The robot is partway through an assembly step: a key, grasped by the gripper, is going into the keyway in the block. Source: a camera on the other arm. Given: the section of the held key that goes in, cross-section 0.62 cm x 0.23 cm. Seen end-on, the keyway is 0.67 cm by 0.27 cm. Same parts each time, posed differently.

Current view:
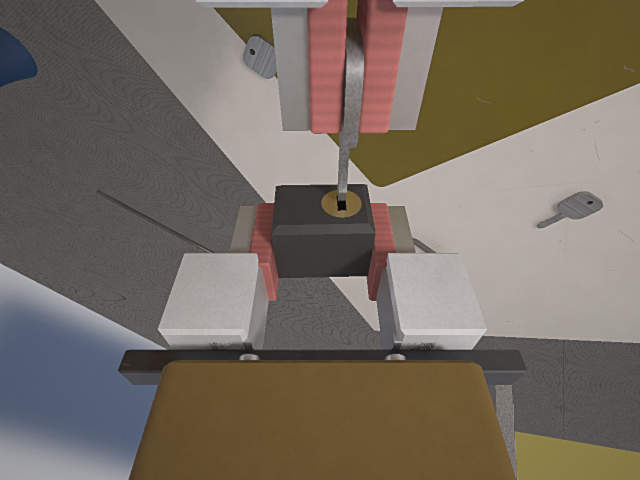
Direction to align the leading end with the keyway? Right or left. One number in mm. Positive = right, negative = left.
0.0
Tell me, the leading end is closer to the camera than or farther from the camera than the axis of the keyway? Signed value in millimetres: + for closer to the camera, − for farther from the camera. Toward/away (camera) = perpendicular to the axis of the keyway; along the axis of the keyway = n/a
-0.2
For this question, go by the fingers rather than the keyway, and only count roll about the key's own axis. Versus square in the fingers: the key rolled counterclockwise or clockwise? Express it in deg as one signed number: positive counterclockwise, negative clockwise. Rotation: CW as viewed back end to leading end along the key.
1
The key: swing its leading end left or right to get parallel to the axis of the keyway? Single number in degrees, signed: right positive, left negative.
0
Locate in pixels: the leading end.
[341, 198]
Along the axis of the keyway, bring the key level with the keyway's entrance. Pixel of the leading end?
[341, 202]

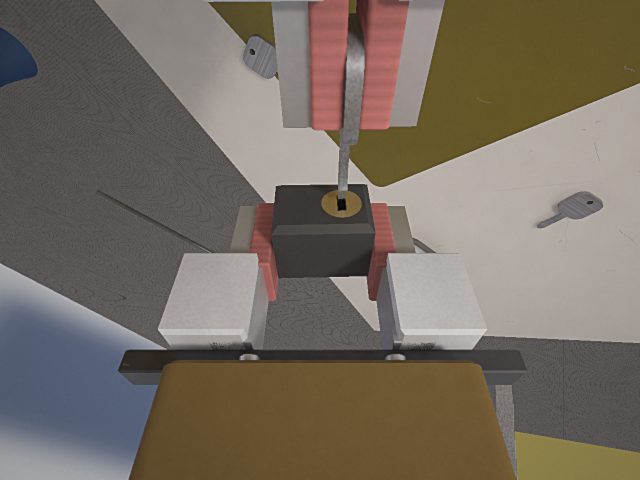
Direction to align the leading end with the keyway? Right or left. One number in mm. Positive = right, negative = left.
0.0
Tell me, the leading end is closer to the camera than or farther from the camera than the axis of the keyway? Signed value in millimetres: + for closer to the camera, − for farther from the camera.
0.0
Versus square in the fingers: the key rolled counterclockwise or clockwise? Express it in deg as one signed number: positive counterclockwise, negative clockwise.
0
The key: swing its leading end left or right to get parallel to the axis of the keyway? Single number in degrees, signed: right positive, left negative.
0
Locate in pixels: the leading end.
[341, 196]
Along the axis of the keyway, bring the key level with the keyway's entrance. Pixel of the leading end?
[341, 203]

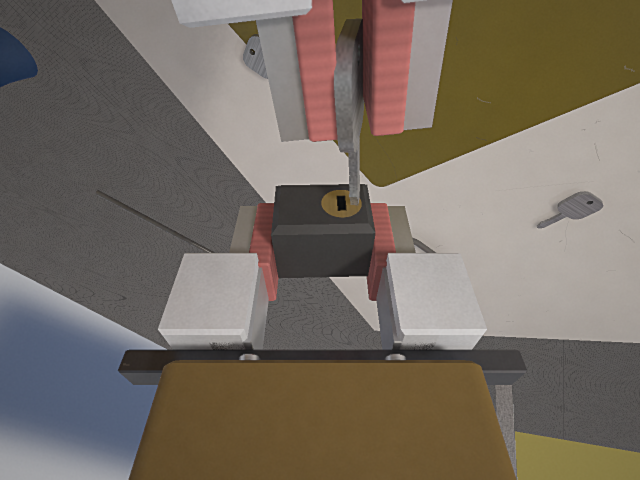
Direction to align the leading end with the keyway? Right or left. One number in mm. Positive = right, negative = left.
-4.0
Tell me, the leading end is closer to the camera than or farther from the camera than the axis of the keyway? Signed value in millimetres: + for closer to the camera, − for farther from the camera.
2.1
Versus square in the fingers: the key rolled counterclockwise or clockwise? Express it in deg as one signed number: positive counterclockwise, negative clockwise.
-12
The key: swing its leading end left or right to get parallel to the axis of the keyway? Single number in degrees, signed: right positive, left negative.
-5
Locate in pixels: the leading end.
[354, 203]
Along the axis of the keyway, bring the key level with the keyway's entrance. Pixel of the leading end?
[354, 208]

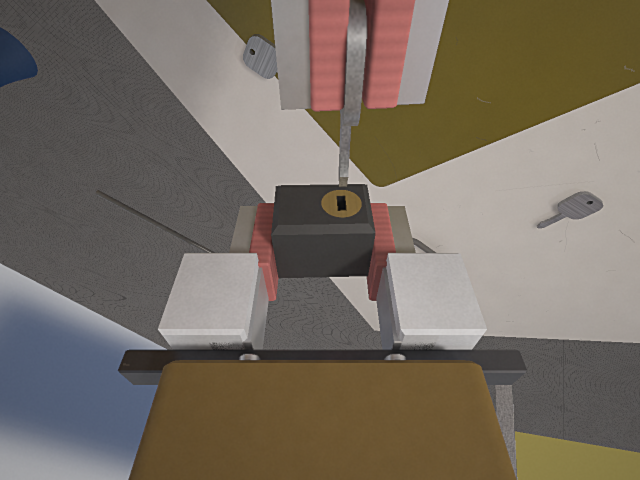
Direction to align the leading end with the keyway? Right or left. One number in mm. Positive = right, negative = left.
-0.1
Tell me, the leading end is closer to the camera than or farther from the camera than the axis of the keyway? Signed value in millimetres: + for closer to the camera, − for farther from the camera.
-0.1
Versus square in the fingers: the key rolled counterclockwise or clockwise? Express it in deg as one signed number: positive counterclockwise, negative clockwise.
-4
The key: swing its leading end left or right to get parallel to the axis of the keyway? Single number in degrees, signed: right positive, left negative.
0
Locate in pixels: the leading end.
[342, 184]
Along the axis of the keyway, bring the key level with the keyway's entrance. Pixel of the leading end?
[341, 202]

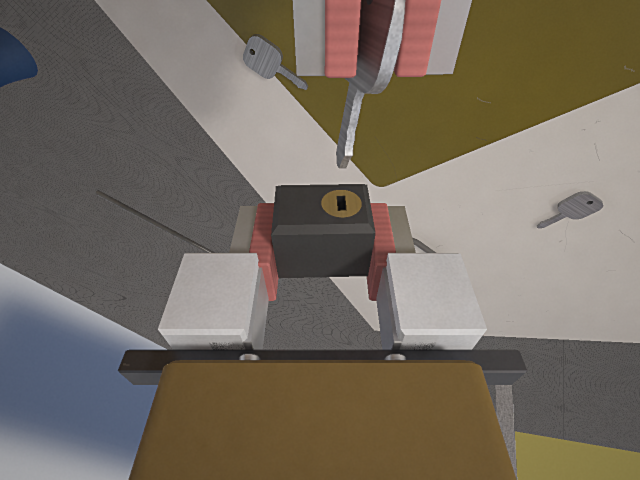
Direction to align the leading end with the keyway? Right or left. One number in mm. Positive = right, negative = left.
0.6
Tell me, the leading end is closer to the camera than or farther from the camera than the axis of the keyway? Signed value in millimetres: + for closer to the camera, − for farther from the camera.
-4.3
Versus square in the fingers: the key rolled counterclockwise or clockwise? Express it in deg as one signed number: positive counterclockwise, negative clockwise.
17
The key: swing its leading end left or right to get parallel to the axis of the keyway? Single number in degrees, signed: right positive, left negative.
8
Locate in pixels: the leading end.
[341, 166]
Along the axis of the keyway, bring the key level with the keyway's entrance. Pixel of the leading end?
[340, 193]

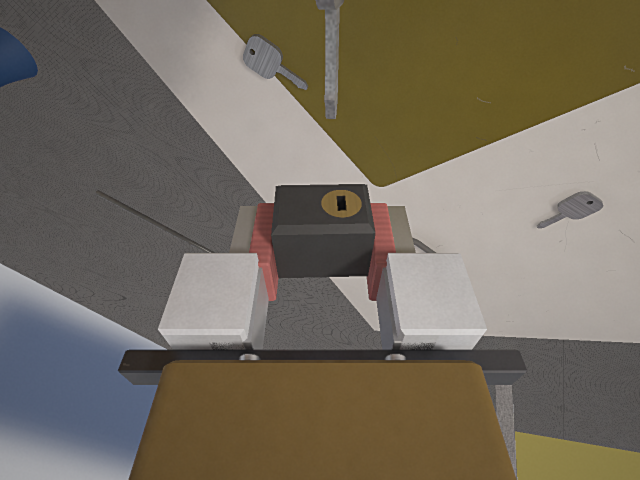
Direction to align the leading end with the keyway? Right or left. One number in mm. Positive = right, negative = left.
3.7
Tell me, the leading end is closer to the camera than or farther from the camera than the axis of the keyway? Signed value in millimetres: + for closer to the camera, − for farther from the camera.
-0.4
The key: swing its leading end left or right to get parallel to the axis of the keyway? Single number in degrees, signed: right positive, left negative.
-1
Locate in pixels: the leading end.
[331, 117]
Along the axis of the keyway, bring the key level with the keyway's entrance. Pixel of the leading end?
[329, 201]

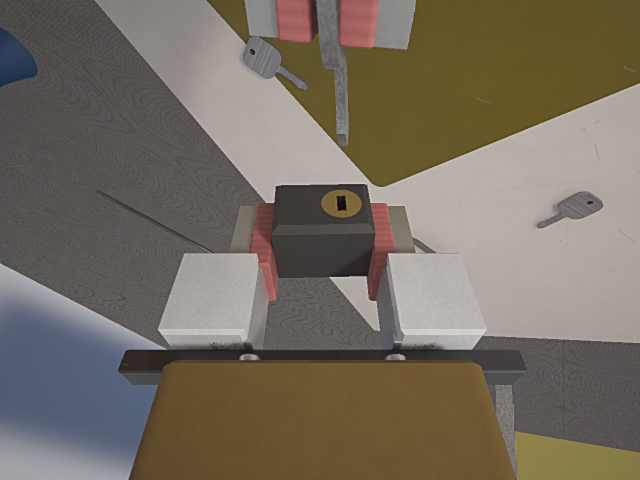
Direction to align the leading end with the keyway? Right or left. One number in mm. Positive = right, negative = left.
0.4
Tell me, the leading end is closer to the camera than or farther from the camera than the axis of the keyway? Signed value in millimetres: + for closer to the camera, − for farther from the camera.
-2.8
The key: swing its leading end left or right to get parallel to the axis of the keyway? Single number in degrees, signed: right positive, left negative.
-5
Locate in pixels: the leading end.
[343, 144]
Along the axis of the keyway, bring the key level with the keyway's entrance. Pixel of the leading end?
[340, 196]

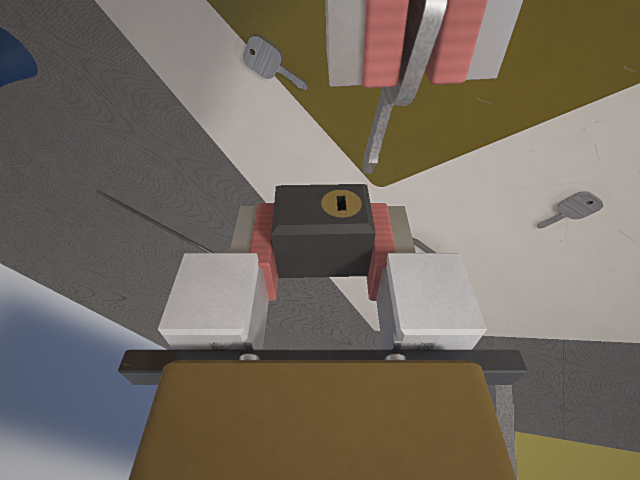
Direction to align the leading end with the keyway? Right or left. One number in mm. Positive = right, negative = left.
-6.4
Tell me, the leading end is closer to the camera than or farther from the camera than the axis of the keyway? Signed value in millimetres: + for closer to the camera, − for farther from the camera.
1.3
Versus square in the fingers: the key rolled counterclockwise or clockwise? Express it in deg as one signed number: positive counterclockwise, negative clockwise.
0
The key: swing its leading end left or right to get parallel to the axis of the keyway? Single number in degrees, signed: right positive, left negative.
8
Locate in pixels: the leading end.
[367, 171]
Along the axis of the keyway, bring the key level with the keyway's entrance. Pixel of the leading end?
[362, 207]
